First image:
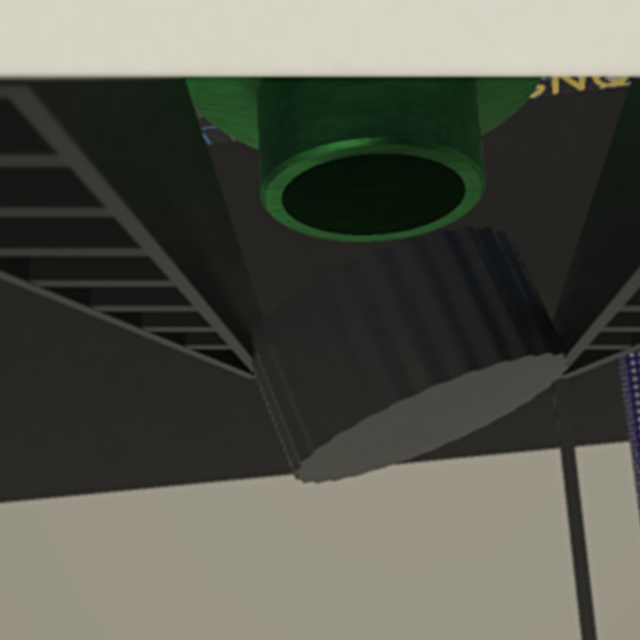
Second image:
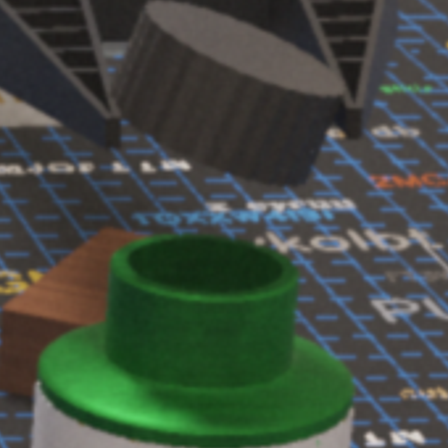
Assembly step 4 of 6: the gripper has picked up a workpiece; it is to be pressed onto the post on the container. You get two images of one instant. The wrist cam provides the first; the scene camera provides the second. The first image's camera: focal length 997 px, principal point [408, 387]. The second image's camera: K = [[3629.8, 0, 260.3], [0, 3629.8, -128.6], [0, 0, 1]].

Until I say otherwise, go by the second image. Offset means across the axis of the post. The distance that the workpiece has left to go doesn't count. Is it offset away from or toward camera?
Away

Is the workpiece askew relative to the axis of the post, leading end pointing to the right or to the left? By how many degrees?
18° left

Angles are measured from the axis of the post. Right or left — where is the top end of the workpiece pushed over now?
It is pushed over to the right.

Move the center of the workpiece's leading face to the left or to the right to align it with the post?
Right

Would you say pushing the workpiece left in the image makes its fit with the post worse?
Yes

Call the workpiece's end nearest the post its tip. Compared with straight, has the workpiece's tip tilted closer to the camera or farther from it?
Closer to the camera.

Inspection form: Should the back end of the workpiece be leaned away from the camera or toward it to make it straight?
The back end should be leaned 3° toward the camera.

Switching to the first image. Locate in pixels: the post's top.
[374, 197]

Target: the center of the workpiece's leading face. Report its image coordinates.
[382, 304]

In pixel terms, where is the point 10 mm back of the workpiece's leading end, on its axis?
[408, 365]

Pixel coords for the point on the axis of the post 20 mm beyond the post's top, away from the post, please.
[381, 314]

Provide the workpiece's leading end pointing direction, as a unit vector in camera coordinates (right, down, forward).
[-0.39, -0.89, 0.23]

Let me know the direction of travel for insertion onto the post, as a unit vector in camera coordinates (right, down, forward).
[-0.07, -0.96, 0.26]

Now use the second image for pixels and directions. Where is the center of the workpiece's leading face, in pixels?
[207, 137]

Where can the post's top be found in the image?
[205, 264]

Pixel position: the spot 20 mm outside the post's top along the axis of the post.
[212, 164]

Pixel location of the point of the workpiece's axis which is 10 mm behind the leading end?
[227, 90]

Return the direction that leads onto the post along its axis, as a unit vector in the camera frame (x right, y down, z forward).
[-0.08, 0.97, 0.23]

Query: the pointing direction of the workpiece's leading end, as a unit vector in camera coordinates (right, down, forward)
[-0.39, 0.91, 0.17]

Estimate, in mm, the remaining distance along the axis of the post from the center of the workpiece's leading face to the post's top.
22.0 mm

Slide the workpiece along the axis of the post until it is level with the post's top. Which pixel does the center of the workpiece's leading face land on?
[198, 245]

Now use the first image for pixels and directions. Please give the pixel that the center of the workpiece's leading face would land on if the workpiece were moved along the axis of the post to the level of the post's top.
[373, 167]
